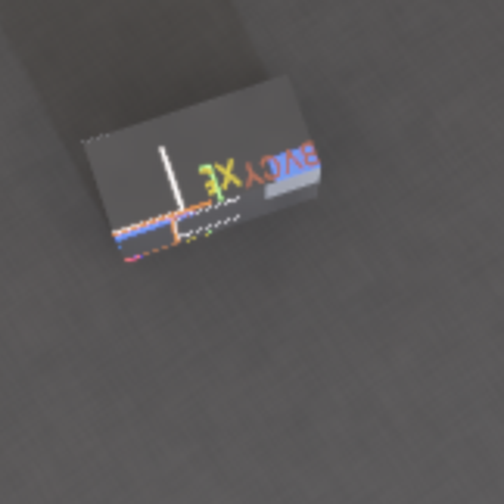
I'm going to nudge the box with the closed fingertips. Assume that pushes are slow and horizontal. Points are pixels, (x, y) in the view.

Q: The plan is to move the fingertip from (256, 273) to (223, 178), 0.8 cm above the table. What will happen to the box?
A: It slides, and turns counterclockwise by about 20° (seen from above).
